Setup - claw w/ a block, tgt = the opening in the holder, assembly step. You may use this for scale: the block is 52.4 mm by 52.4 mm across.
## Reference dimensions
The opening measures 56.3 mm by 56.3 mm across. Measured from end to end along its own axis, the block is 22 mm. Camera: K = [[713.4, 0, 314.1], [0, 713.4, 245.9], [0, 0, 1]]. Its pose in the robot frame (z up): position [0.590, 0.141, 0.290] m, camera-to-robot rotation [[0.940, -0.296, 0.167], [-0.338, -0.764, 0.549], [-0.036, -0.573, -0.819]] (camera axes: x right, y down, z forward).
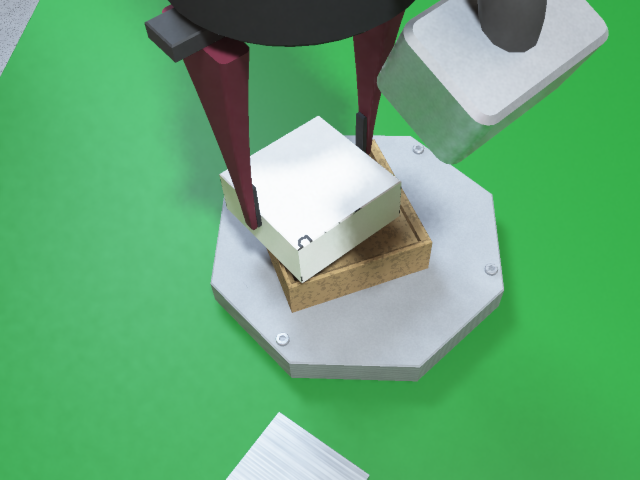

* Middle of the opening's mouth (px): (334, 207)
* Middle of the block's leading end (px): (312, 212)
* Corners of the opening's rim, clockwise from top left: (253, 179), (370, 145), (421, 237), (294, 278)
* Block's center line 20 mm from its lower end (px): (309, 180)
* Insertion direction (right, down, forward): [0.04, 0.57, 0.82]
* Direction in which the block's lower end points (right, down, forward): [0.05, 0.61, 0.79]
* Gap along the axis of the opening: 3 mm
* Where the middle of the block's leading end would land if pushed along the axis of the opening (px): (312, 217)
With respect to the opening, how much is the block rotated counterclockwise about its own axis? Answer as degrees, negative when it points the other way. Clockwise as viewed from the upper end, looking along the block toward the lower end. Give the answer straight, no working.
19
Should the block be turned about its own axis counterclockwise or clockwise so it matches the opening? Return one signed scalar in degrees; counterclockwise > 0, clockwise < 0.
-19
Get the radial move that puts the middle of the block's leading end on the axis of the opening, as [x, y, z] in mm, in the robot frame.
[10.7, 1.3, 0.0]
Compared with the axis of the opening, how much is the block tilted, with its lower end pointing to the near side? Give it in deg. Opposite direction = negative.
3
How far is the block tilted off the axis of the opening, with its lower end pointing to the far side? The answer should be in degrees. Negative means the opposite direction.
-3
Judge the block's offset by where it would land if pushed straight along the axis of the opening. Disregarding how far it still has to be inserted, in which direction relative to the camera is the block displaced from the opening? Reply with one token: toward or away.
toward
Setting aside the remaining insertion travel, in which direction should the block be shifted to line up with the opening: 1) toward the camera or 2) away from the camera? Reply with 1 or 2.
2
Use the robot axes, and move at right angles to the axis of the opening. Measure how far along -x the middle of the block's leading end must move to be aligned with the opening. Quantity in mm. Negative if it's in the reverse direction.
-11
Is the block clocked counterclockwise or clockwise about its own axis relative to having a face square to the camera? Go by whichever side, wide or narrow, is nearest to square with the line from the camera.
Counterclockwise
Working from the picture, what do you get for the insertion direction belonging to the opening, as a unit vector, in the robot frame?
[0.00, 0.00, -1.00]
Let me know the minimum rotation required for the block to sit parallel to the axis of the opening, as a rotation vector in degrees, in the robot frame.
[3, 0, 0]
